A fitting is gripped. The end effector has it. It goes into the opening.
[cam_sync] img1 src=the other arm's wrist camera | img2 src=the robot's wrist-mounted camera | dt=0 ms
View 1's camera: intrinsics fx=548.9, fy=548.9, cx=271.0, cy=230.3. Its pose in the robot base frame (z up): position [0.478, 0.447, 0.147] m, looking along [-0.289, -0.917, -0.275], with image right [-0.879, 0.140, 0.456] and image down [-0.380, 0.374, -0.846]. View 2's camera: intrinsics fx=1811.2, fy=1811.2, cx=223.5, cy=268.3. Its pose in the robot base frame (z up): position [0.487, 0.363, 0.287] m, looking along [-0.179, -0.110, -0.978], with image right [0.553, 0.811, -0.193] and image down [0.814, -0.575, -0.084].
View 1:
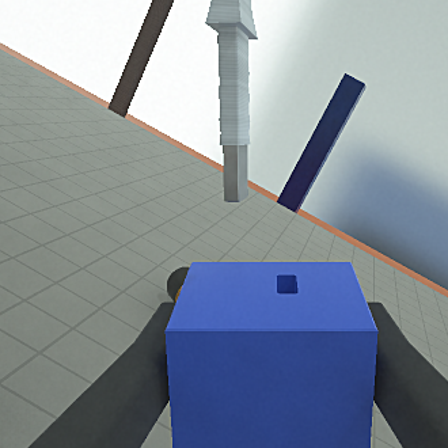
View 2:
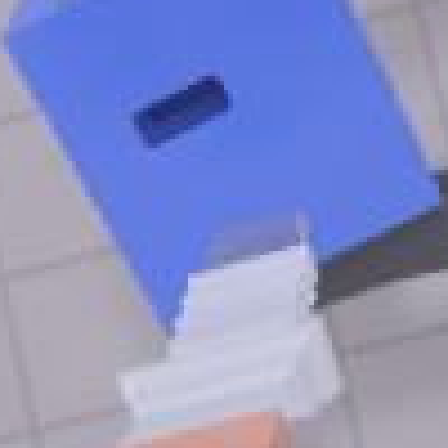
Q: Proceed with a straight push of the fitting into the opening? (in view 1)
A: No. Tilt the fitting's rear end 8° closer to the camera, pivoting on its tip. Twist it 8° counterclockwise, as seen from its rear end. Move the fitting 9.8 mm right and 3.5 mm farther from the camera. Then push it straight in.
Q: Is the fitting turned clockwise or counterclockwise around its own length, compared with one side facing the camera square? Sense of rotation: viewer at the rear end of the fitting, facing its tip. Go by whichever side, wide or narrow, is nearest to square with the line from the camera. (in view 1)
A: clockwise
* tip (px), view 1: [236, 199]
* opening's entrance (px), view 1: [287, 284]
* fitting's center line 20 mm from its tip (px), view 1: [234, 90]
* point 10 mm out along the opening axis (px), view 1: [287, 237]
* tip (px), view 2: [263, 234]
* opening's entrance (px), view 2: [182, 111]
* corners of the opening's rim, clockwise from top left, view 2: [129, 115], [216, 71], [234, 107], [148, 150]
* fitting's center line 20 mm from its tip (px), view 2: [242, 325]
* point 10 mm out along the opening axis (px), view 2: [181, 137]
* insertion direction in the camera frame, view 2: [-0.01, -0.34, 0.94]
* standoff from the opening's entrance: 18.9 mm
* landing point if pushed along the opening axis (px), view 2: [257, 177]
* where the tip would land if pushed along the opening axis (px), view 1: [238, 291]
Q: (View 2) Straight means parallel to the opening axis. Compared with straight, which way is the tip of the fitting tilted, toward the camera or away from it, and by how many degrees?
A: Toward the camera, 4°
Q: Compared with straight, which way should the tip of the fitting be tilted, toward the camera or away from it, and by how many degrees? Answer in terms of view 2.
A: Away from the camera, 4°
